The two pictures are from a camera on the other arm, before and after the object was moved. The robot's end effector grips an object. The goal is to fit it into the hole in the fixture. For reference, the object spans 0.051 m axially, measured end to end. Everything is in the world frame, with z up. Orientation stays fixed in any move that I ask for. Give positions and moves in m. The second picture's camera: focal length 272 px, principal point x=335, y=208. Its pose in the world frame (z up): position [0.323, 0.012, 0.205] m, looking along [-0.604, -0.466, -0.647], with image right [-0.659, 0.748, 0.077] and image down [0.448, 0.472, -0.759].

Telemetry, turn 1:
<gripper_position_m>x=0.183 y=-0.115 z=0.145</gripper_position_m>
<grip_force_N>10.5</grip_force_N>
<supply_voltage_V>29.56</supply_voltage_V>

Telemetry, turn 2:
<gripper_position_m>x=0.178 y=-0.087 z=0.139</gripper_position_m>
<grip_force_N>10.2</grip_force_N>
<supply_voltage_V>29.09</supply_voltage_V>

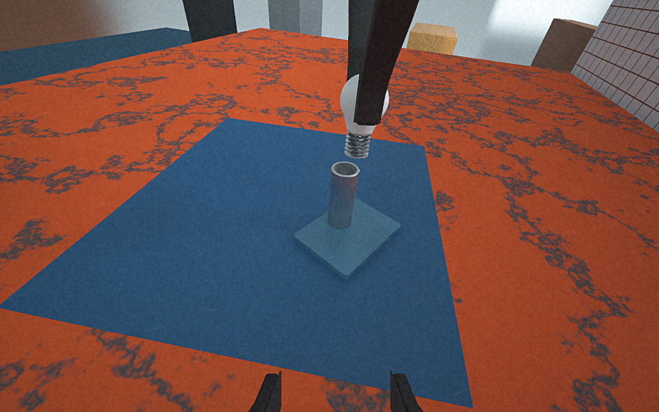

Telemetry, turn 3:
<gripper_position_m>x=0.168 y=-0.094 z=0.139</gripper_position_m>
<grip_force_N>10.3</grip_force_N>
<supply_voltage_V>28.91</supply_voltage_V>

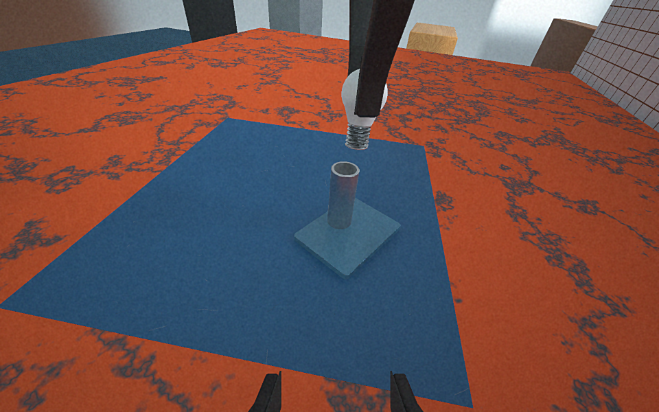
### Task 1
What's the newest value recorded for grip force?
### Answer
10.3 N
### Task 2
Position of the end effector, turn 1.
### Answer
x=0.183 y=-0.115 z=0.145
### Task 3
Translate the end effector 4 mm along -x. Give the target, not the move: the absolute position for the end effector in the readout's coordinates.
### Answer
x=0.164 y=-0.094 z=0.139
